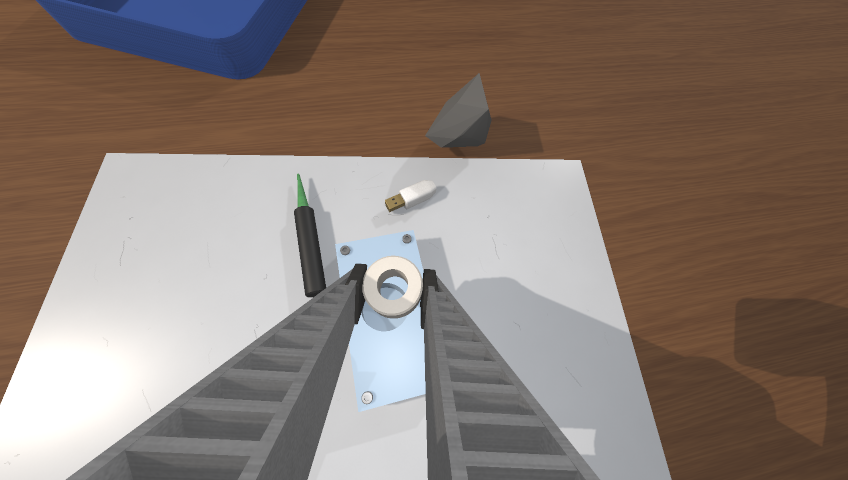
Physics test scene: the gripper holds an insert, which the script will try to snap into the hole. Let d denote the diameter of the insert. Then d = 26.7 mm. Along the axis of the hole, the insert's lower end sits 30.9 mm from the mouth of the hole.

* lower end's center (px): [394, 290]
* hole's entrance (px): [385, 306]
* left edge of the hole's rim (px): [360, 306]
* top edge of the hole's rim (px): [386, 282]
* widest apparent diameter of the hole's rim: 49 px
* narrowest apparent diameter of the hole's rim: 47 px
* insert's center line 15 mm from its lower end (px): [392, 284]
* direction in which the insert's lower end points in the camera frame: [-0.03, 0.33, 0.94]
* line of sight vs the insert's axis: 10.5°
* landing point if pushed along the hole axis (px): [395, 301]
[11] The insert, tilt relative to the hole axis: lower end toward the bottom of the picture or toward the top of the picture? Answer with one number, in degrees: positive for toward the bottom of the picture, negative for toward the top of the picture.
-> -2.4
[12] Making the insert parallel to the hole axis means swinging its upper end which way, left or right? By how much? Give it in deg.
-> right, 2.8°
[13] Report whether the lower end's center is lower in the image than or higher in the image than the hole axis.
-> higher
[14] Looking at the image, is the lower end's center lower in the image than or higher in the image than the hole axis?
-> higher
